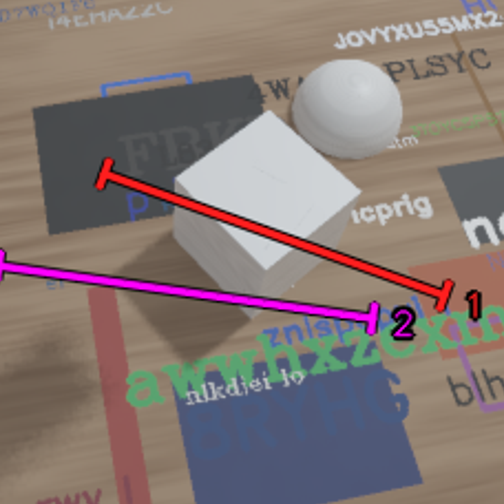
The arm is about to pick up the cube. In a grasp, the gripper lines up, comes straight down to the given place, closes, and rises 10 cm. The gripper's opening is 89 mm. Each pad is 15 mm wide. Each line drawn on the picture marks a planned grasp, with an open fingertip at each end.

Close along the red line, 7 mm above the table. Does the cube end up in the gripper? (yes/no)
yes
